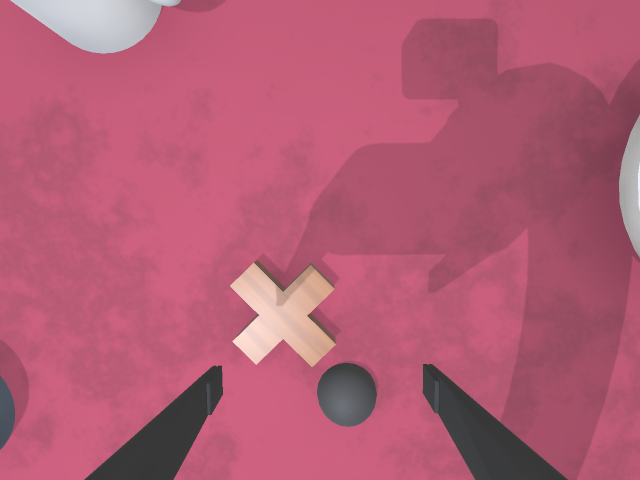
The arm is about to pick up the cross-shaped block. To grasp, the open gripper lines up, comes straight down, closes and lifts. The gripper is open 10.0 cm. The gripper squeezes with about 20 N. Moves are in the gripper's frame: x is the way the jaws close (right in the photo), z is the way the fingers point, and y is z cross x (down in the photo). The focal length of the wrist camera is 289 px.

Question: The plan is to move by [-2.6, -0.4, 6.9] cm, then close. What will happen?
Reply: It's held firmly, and lifts cleanly.
